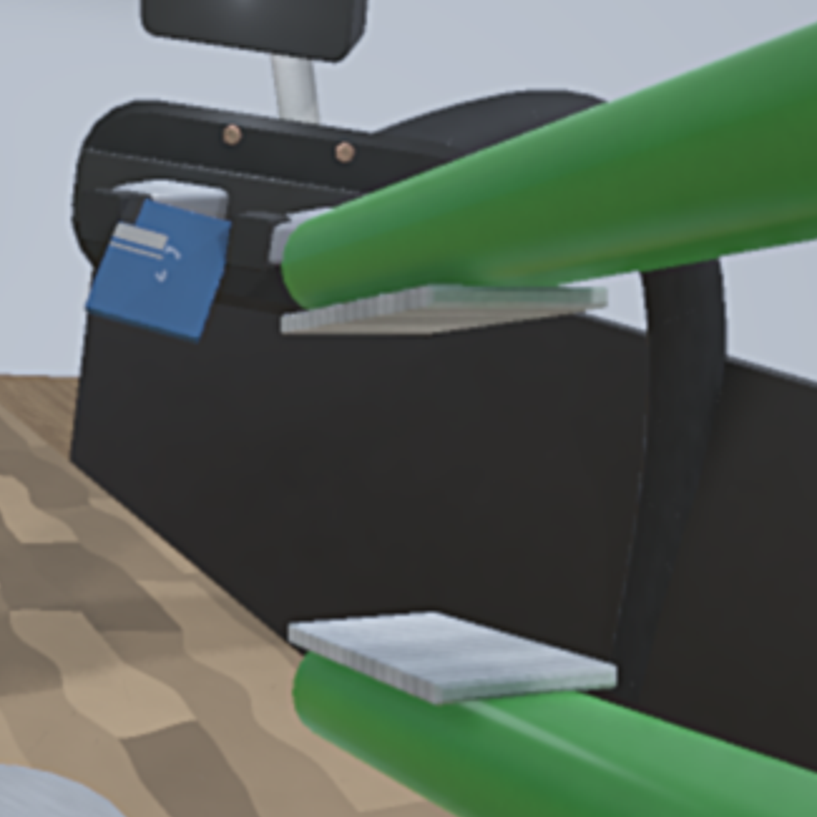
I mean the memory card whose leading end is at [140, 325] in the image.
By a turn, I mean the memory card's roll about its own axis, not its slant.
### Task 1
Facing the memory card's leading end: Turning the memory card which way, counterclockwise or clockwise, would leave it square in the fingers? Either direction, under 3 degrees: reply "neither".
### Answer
Counterclockwise

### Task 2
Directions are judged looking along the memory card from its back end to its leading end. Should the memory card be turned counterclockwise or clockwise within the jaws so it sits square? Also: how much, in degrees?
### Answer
8.8 degrees clockwise

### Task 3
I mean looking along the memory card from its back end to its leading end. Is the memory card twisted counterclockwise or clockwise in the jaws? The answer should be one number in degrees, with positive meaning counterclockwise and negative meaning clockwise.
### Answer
8.8

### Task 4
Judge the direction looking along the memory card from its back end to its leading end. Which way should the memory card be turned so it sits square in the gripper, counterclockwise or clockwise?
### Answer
Clockwise
